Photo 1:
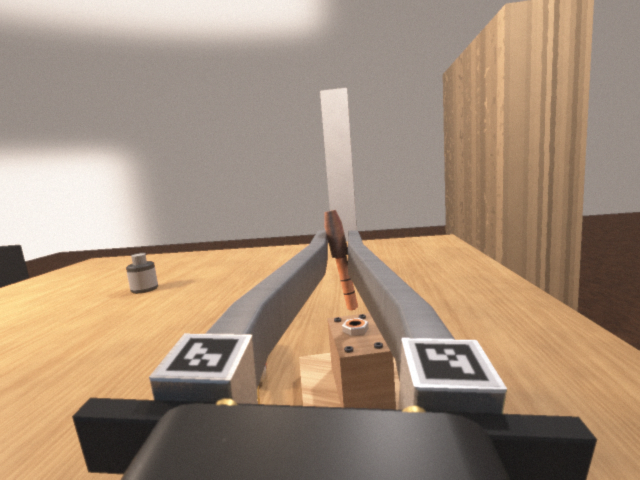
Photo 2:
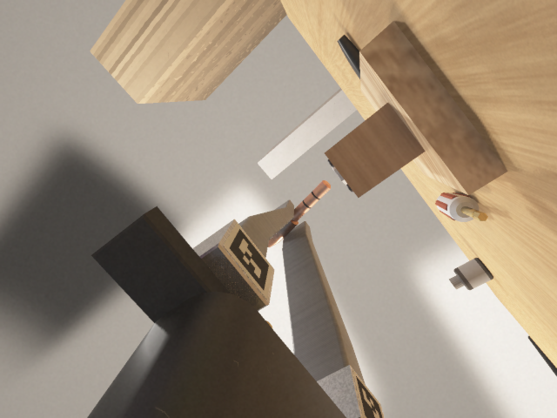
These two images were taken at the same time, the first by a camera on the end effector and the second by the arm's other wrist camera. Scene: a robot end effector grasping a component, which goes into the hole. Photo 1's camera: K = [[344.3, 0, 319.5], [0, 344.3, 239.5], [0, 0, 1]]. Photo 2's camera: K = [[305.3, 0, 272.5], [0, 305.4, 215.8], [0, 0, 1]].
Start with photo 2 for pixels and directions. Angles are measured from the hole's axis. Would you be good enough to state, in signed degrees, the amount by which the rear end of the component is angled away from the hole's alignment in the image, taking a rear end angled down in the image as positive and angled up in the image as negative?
+8°
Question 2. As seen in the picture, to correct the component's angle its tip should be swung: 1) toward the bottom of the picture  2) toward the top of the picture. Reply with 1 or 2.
1
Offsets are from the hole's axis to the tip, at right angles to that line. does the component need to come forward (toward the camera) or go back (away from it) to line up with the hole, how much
forward, 2 mm
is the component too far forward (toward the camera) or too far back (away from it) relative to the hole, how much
too far back, 2 mm
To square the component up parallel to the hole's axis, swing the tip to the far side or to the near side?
Far side
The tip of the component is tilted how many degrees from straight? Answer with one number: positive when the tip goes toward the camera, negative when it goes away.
+6°
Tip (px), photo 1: [353, 308]
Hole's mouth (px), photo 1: [355, 323]
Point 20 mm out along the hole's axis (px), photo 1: [352, 287]
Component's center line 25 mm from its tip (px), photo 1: [342, 264]
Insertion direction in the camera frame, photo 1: [0.09, 0.98, 0.18]
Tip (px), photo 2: [327, 183]
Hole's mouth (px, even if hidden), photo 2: [338, 174]
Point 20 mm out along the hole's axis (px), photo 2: [309, 196]
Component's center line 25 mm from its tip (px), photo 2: [297, 213]
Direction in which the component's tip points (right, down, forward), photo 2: [0.62, -0.65, -0.43]
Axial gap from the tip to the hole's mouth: 7 mm
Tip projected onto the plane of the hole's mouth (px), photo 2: [338, 175]
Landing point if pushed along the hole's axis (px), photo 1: [354, 321]
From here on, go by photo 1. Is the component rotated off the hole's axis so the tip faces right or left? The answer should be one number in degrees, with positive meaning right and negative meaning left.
9
